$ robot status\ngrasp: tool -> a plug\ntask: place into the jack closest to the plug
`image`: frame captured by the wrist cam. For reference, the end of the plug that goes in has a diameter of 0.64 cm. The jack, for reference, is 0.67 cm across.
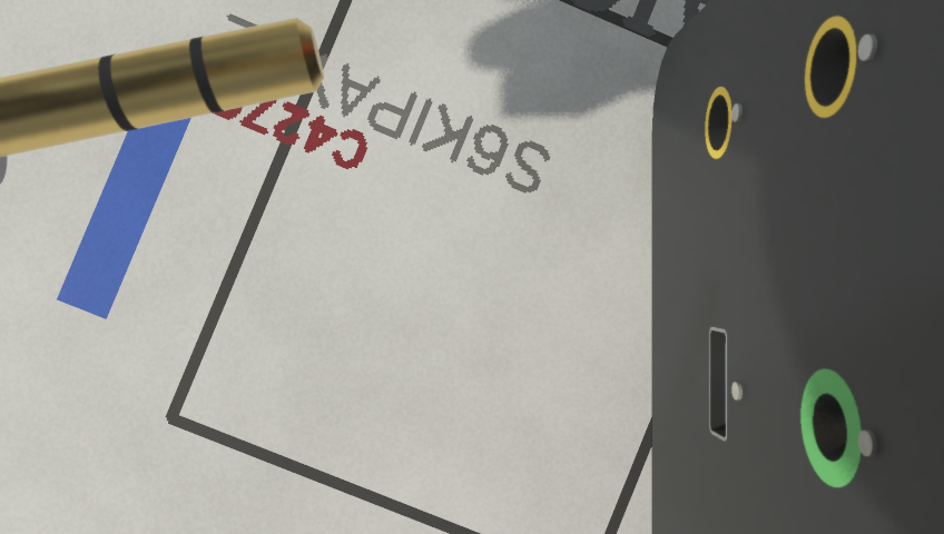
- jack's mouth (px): (829, 67)
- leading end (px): (317, 53)
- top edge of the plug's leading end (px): (310, 26)
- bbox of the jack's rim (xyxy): [810, 27, 850, 106]
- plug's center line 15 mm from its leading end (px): (145, 88)
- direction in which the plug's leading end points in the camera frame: [0.97, -0.22, 0.06]
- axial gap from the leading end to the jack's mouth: 44.6 mm
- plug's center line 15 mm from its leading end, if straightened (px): (141, 50)
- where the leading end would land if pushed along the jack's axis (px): (814, 60)

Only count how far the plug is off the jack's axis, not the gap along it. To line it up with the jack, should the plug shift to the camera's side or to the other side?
the camera's side

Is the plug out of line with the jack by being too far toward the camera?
No

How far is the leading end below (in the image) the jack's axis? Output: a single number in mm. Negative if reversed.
-0.6

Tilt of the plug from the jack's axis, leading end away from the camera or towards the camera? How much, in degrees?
4 degrees away

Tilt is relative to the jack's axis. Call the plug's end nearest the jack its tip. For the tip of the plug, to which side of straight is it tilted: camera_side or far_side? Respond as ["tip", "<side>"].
["tip", "far_side"]

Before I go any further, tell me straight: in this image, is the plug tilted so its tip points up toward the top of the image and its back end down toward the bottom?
Yes
